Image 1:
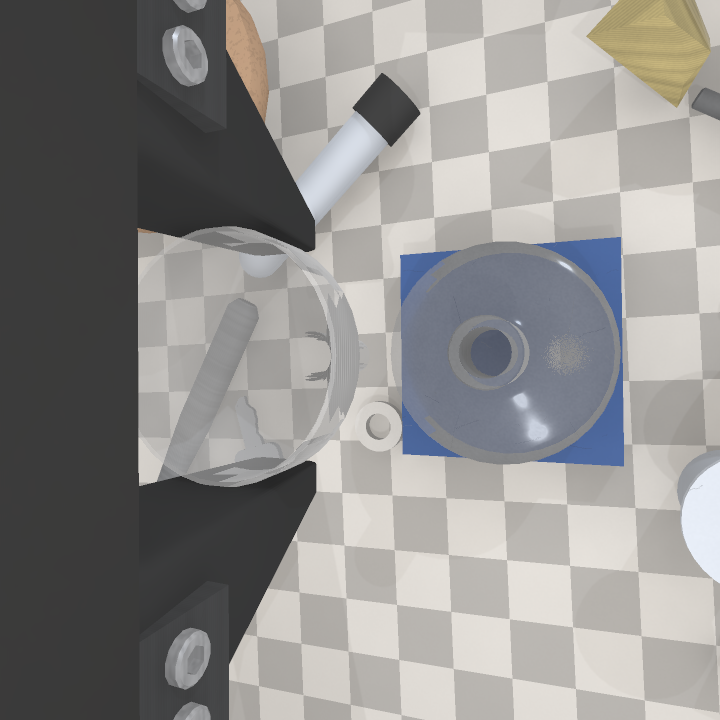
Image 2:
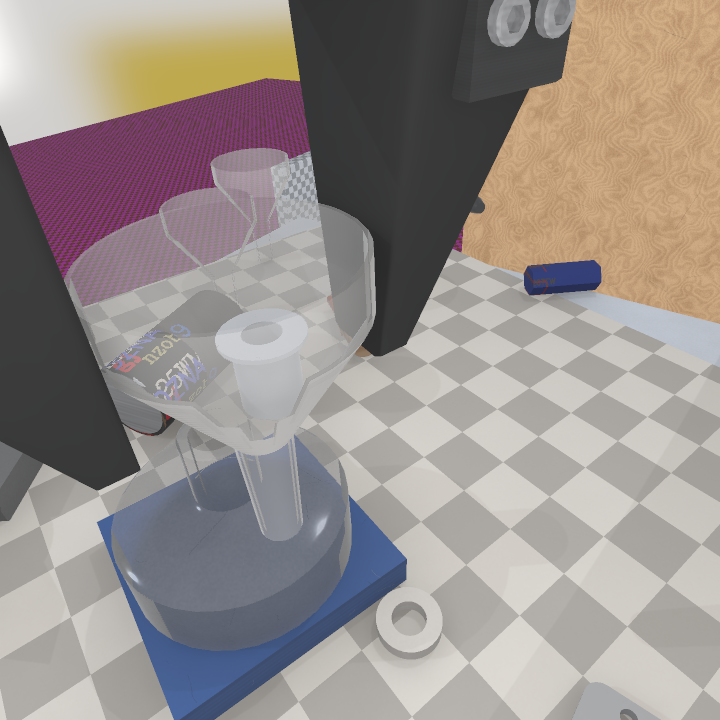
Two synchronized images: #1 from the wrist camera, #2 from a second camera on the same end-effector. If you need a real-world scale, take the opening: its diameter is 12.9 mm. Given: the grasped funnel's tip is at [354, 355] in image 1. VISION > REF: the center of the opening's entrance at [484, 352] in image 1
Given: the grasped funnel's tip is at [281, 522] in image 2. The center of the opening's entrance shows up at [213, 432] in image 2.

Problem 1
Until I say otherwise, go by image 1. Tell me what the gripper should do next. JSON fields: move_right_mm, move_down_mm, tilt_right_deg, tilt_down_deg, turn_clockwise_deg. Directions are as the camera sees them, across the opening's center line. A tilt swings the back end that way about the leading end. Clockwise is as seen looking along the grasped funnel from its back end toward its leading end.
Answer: {"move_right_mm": 34.5, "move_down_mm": -0.8, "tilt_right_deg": 0, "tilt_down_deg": 0, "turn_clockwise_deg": 0}
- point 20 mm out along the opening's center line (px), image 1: [471, 352]
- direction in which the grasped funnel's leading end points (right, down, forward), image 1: [0.36, 0.00, 0.93]
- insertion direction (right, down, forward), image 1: [0.36, 0.00, 0.93]
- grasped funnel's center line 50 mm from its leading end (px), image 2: [238, 322]
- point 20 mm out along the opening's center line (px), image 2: [195, 369]
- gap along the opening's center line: 0 mm
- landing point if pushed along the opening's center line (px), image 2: [281, 523]
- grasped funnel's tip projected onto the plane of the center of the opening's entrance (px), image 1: [354, 355]

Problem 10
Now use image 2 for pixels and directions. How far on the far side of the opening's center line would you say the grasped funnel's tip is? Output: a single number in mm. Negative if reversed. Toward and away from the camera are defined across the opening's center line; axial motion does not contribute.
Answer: -33
